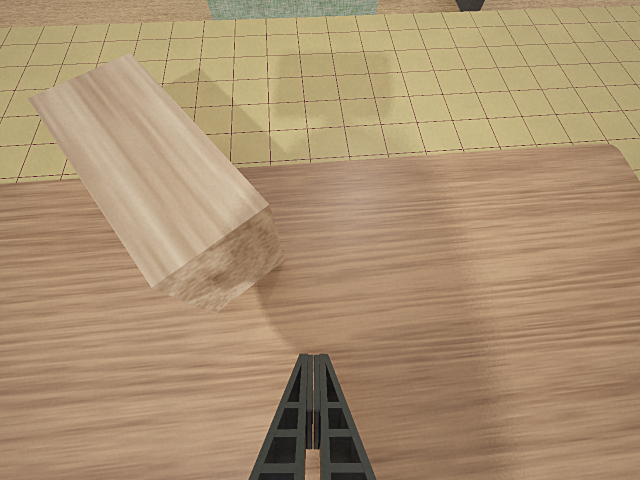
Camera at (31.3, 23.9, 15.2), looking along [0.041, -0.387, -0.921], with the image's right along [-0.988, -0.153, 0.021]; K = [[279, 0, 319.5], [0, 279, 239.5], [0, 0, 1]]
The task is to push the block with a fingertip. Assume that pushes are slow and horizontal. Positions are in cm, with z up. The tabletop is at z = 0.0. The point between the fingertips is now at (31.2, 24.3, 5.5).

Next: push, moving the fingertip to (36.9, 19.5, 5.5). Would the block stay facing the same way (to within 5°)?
Yes

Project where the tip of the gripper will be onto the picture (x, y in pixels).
(189, 213)

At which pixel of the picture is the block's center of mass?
(174, 190)

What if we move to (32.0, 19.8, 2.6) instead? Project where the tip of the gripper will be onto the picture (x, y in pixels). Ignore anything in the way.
(311, 262)

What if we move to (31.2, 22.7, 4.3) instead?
(320, 325)
